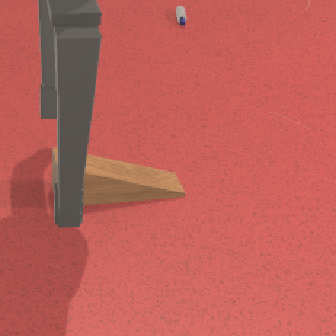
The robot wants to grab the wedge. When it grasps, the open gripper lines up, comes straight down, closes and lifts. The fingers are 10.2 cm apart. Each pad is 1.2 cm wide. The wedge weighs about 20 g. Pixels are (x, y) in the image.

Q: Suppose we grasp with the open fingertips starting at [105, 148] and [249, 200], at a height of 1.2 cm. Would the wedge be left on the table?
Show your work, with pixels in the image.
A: Way in: clear.
The fingers overlap it by 0.1 cm from their tips.
They only catch its edge, so the first finger pushes it aside.
Answer: Yes.
